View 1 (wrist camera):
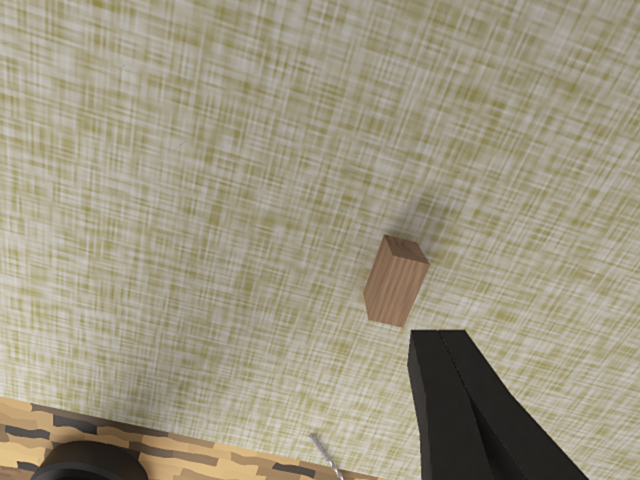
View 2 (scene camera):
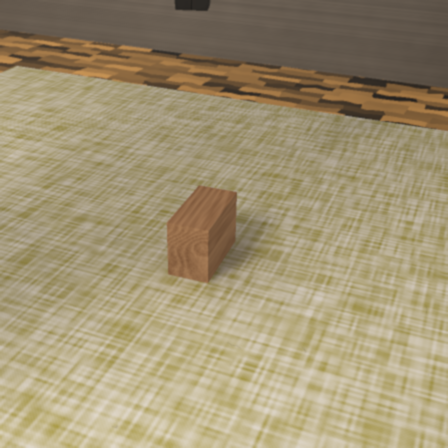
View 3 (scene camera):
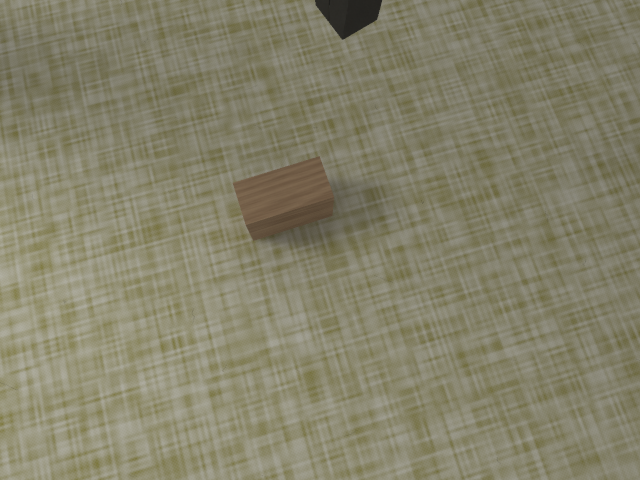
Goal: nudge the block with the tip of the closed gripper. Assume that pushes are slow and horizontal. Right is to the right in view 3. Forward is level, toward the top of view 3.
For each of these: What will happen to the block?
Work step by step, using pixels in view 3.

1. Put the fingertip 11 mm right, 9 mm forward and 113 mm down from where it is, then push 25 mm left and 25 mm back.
Center of mass: (285, 200)
Path: (356, 138) to (308, 183)
The line of the push goes through the center of mass.
That leaves almost no lever to turn it.
Answer: It slides along with almost no turn.
